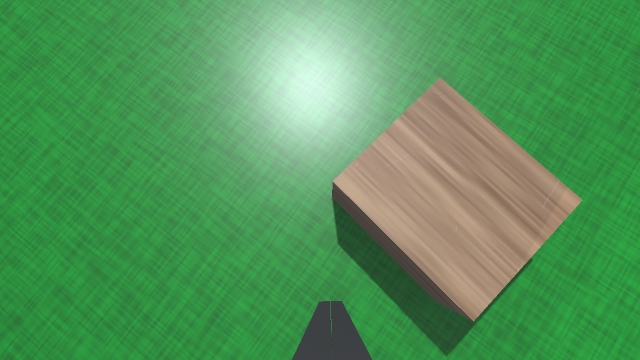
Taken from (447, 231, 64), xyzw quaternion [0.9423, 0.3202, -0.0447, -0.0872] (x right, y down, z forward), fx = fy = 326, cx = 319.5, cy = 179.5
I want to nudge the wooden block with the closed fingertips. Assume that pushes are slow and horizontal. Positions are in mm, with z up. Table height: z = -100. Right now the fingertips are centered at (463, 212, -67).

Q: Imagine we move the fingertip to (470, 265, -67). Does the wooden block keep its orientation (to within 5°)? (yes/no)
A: yes

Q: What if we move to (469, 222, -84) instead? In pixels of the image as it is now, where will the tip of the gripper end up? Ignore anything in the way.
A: (356, 293)

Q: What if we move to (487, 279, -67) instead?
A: (484, 210)

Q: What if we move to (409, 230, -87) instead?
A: (263, 196)

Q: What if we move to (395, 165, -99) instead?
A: (160, 288)
